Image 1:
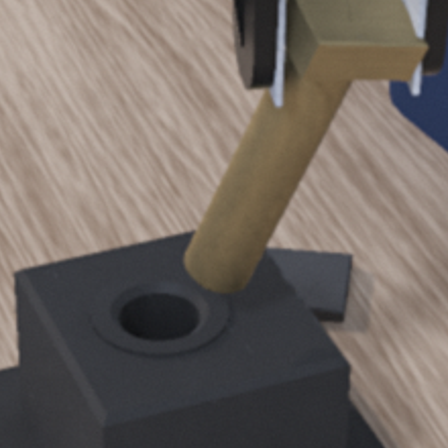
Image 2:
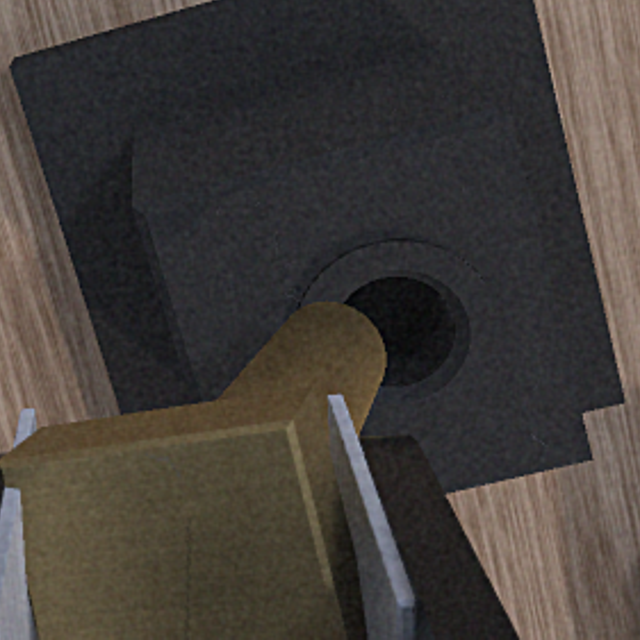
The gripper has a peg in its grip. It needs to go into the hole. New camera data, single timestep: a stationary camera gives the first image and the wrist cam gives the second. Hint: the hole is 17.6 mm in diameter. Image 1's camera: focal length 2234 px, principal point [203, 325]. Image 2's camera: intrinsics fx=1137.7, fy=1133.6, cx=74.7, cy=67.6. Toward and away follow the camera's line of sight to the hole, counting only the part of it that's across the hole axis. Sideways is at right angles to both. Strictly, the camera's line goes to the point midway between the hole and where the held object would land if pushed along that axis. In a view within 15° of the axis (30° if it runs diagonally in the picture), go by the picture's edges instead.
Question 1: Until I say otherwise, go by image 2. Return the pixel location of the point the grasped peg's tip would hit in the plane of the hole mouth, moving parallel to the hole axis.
[319, 315]

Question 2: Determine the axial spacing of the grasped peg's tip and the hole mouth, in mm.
11.4

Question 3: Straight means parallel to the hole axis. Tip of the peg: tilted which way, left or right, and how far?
12° to the right

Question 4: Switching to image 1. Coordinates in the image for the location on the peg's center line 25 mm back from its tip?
[255, 191]

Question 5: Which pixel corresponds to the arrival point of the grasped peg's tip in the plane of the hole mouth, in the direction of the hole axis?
[213, 317]

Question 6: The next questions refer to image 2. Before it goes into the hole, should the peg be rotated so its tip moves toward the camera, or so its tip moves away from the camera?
It should be rotated so its tip moves toward the camera.

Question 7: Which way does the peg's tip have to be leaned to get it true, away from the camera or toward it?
Toward

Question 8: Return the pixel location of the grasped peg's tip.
[332, 351]

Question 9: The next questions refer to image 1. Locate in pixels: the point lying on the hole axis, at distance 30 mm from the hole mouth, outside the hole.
[158, 193]

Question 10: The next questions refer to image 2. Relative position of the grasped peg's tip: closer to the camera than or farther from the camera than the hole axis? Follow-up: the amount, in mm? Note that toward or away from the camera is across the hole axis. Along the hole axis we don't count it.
7.5 mm closer

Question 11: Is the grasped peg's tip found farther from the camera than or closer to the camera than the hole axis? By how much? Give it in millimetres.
7.5 mm closer

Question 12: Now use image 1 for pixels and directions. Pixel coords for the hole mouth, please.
[159, 310]

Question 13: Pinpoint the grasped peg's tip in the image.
[213, 273]

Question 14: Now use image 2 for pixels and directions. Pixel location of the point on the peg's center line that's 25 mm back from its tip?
[300, 403]

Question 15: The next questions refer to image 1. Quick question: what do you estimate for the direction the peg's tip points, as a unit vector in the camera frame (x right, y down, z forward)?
[-0.33, 0.64, 0.69]

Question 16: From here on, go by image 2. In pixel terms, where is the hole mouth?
[396, 337]

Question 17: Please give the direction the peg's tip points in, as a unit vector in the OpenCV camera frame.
[0.36, -0.01, 0.93]

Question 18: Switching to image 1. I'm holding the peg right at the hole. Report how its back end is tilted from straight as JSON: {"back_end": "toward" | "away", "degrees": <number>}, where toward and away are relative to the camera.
{"back_end": "toward", "degrees": 10}

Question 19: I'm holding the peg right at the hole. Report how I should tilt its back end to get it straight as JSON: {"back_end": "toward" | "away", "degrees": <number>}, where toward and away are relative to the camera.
{"back_end": "away", "degrees": 10}
